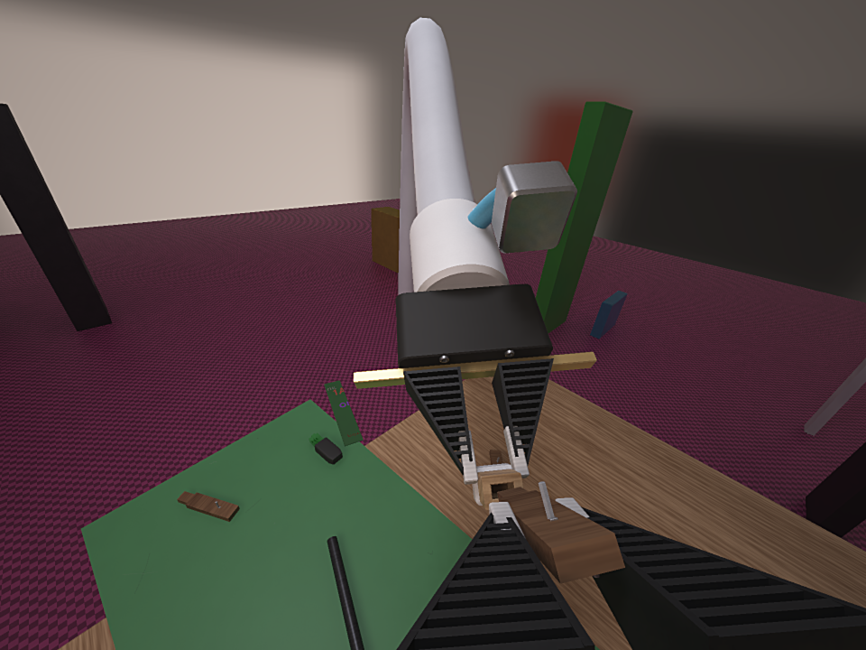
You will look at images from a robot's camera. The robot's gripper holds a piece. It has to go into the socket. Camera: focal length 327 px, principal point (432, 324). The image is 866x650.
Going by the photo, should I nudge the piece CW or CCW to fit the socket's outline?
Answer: Nudge it 6° CW.

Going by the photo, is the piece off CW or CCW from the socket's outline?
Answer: It's off 6° CCW.

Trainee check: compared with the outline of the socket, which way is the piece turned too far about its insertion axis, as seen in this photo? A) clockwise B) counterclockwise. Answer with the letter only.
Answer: B

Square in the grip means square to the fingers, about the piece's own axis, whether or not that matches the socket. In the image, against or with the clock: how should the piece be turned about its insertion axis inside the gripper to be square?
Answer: with the clock

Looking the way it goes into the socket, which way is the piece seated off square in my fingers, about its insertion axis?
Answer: Counterclockwise

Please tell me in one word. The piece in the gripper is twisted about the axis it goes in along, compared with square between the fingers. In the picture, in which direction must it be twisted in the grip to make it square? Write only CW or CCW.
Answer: CW
